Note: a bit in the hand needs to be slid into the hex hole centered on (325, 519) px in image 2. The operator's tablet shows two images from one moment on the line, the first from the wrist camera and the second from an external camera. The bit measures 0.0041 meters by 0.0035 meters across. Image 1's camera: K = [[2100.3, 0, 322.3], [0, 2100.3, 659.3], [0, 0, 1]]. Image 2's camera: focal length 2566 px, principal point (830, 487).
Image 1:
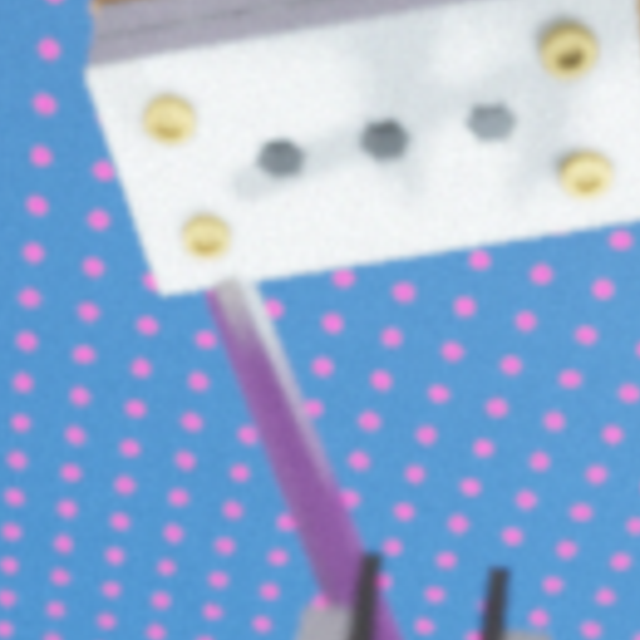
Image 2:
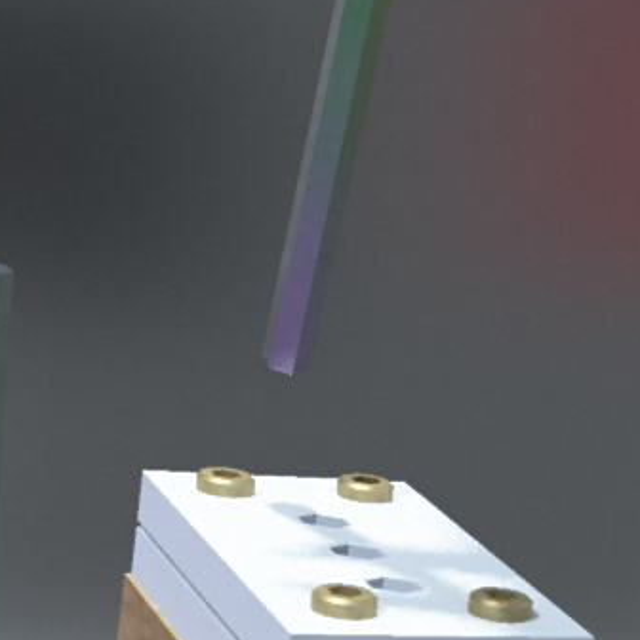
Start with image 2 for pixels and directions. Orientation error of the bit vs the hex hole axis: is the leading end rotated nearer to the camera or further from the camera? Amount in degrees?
Further, 16 degrees

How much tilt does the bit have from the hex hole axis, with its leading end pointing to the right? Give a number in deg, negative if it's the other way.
-5

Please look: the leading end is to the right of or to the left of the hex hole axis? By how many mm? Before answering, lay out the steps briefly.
Leading end at (285, 363), hex hole at (325, 519)
Gap along the axis ≈ 11.8 mm
Pushed straight in, it lands at (268, 502)
Its miss has a component of 58.9 px to the left
Scale that way ≈ 12.37 px/mm
Offset = 58.9 / 12.37 = 4.8 mm
Answer: Left, 4.8 mm

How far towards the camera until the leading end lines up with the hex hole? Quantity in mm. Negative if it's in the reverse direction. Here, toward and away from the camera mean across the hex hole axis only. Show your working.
Image 2: leading end at (285, 363), hex hole at (325, 519)
Image 1: leading end at (229, 290), hex hole at (280, 158)
Let g be the gap along the axis, d the offset away from image 2's camera, and s the offset to the right in image 2
s ≈ -4.8 mm
In image 2 it looks 12.3 mm out along the axis: 0.97 g + 0.25 d = 12.3
In image 1 it looks -3.6 mm across the axis (right is positive): -1.0 d + 0.05 s = -3.6
Solving: g = 11.8 mm, d = 3.4 mm
Answer: 3.4

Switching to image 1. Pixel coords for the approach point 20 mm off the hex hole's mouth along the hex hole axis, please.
(272, 314)

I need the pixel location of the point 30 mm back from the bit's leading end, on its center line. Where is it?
(327, 532)

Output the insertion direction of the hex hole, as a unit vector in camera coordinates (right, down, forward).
[0.02, -0.76, 0.65]

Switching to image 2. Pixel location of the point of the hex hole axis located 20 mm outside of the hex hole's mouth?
(356, 280)

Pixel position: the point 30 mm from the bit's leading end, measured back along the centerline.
(358, 23)

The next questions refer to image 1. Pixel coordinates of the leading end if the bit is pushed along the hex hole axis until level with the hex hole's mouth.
(235, 201)
